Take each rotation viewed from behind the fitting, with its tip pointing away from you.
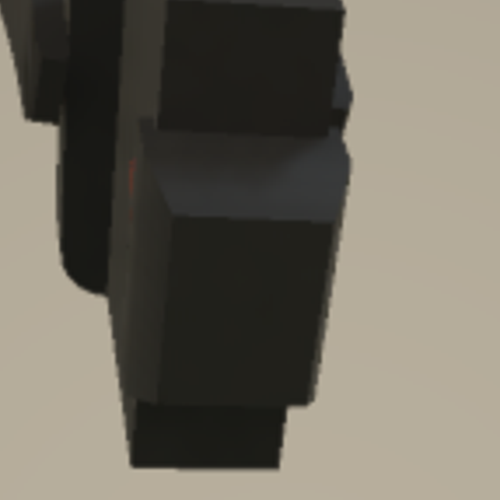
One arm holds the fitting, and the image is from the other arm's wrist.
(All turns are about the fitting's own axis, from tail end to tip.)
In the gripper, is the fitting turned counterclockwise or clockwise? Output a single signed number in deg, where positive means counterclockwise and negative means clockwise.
-6.6

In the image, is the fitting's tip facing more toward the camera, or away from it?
toward
